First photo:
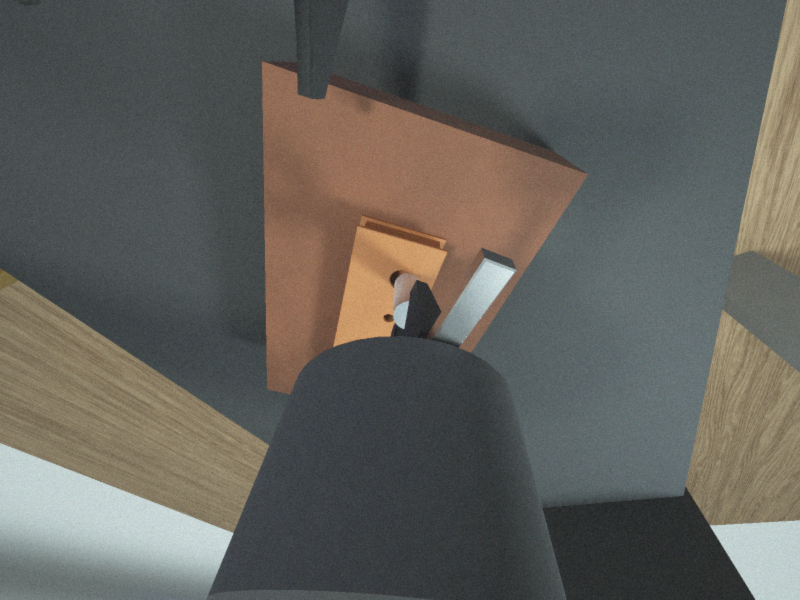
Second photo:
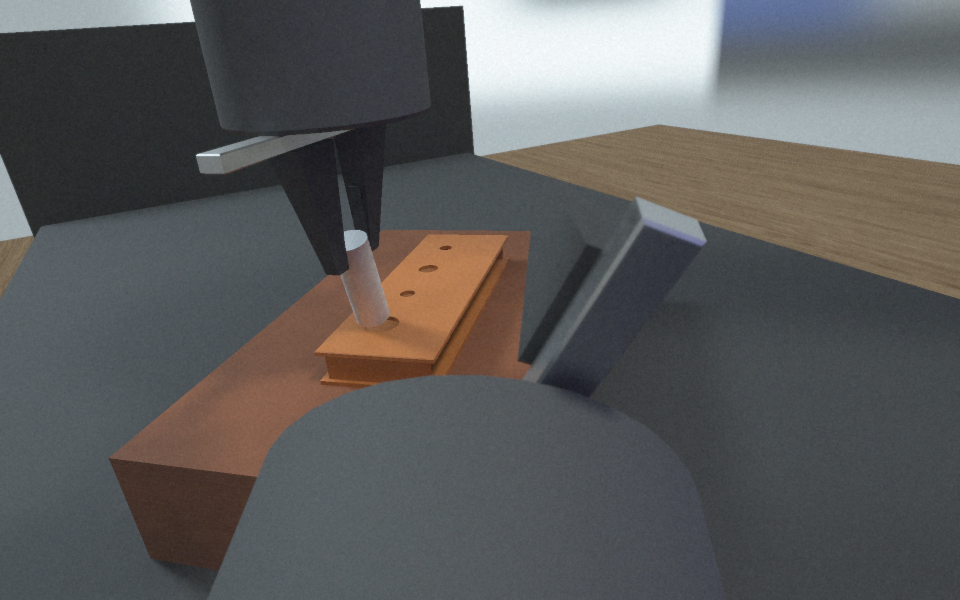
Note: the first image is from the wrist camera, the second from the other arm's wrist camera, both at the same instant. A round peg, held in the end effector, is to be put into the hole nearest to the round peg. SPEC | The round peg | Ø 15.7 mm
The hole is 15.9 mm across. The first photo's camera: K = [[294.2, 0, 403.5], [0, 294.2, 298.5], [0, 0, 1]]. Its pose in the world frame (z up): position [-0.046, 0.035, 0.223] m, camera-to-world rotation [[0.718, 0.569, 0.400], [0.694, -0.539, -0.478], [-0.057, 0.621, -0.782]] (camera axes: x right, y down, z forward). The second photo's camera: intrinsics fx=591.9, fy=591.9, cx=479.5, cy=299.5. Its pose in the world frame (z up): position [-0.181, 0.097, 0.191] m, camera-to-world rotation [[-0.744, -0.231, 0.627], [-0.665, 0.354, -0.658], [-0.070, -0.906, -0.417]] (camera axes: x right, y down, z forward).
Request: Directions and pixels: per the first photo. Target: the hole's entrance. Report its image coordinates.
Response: [401, 280]

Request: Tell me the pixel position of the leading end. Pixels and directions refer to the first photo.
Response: [407, 285]

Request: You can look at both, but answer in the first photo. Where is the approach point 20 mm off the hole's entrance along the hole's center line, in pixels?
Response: [399, 300]

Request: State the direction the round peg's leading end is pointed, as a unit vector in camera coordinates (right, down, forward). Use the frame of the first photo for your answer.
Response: [-0.01, -0.41, 0.91]

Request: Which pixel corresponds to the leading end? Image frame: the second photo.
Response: [373, 315]

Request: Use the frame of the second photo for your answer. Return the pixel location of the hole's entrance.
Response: [382, 323]

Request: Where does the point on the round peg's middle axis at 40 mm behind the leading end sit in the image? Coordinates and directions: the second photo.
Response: [349, 244]

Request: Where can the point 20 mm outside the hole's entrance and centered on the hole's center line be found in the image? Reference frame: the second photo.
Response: [375, 284]

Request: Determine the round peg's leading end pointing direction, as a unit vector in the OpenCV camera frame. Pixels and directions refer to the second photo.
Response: [0.13, 0.76, 0.63]

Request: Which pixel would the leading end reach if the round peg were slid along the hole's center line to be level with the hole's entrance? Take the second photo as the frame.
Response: [374, 324]

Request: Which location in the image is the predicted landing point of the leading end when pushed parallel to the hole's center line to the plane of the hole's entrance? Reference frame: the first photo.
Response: [407, 281]

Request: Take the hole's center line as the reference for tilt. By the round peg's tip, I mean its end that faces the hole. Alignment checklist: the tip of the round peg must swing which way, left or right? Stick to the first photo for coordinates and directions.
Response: right

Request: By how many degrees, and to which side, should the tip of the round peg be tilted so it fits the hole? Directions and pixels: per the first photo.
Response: 3° to the right

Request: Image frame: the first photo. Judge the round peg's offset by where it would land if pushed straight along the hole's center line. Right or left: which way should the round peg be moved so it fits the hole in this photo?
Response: left

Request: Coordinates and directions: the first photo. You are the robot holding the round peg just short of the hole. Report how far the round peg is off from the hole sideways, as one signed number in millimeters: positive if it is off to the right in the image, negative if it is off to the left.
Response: +3.6 mm

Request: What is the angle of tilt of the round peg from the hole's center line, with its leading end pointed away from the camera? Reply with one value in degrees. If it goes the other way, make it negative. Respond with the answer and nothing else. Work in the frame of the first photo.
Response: 15

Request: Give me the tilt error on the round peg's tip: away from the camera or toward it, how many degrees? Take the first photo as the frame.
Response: Away from the camera, 15°

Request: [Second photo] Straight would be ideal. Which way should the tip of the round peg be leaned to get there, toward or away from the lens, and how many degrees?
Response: Toward the lens, 14°

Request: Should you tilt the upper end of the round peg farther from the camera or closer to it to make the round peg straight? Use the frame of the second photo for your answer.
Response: farther

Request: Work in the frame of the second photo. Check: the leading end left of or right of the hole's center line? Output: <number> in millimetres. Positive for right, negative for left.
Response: -3.5

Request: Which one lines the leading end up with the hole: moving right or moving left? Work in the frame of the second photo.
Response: right
